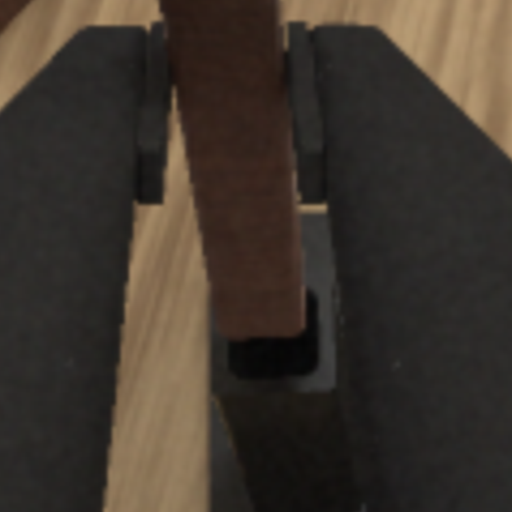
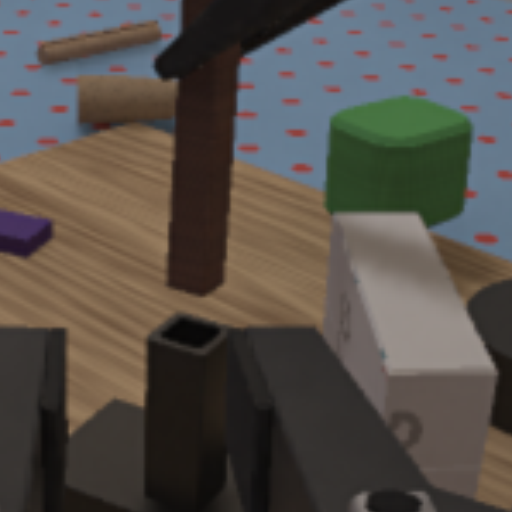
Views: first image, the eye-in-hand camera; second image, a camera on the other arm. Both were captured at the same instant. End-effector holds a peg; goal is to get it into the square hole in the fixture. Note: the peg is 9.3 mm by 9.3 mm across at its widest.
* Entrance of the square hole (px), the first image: [271, 331]
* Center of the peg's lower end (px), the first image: [259, 295]
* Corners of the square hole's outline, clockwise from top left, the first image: [226, 290], [315, 286], [318, 373], [227, 377]
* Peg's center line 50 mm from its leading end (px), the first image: [227, 45]
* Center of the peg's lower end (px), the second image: [195, 284]
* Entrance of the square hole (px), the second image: [190, 332]
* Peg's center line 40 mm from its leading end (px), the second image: [207, 86]
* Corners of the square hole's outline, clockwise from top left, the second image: [156, 336], [181, 316], [223, 328], [200, 349]
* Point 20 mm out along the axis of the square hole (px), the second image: [193, 241]
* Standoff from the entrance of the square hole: 11 mm
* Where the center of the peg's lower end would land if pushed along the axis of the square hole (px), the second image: [193, 333]
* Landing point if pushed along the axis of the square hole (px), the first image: [271, 337]
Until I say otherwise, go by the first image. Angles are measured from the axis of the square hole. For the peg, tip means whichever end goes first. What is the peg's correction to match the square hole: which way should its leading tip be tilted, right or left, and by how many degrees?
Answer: Right, 3 degrees
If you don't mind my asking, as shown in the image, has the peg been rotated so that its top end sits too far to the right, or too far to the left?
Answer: Its top end sits 3° too far to the right.
